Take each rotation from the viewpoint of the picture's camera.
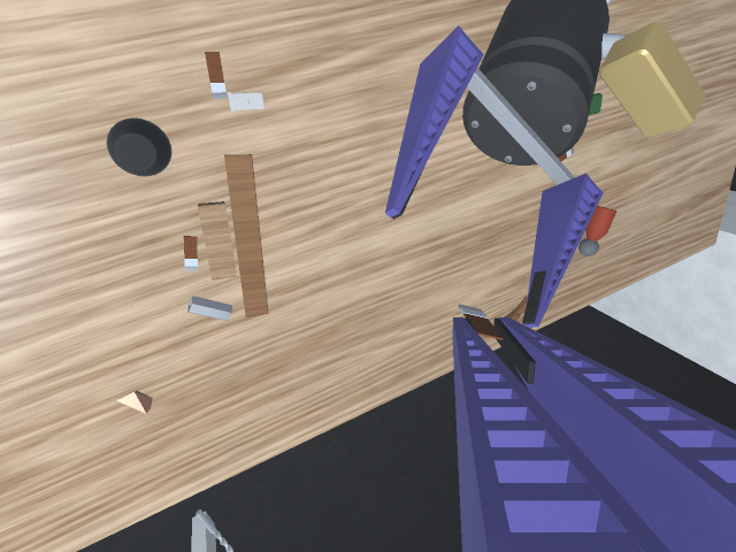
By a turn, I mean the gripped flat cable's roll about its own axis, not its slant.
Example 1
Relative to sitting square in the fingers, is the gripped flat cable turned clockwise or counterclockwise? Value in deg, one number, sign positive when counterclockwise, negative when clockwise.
-13.8
